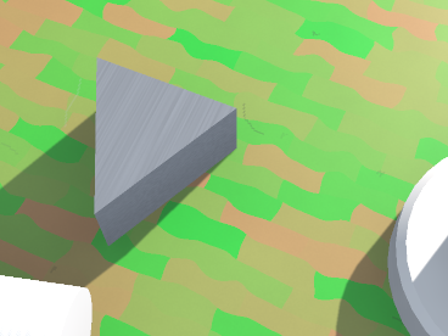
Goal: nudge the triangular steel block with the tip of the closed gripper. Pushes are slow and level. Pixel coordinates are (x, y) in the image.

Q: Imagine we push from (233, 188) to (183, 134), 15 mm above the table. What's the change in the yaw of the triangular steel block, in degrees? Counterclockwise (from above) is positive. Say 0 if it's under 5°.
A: 32
